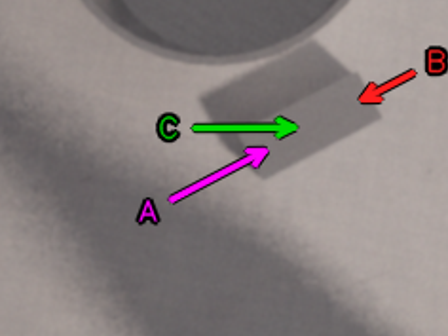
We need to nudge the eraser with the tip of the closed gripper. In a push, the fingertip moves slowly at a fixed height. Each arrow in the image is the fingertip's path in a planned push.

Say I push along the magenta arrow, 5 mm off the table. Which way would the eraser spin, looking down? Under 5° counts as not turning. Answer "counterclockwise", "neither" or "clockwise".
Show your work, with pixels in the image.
The push goes from (171, 199) to (264, 150).
In the image, it goes mostly right.
The center of mass is at (310, 127).
The push's line passes through the center of mass.
Pushing right, through the center of mass, slides it with almost no turn.
Answer: neither
